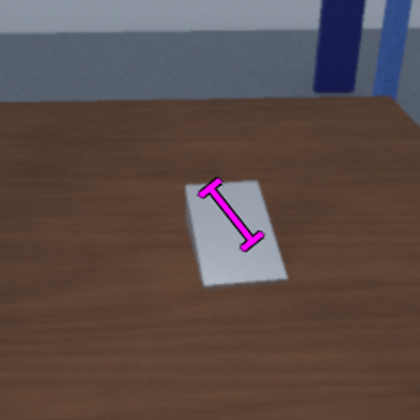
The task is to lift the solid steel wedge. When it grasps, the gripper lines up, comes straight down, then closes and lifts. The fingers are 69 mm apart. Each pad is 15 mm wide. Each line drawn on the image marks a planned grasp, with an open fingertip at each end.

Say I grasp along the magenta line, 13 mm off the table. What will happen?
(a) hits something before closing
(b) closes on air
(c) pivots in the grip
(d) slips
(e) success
d
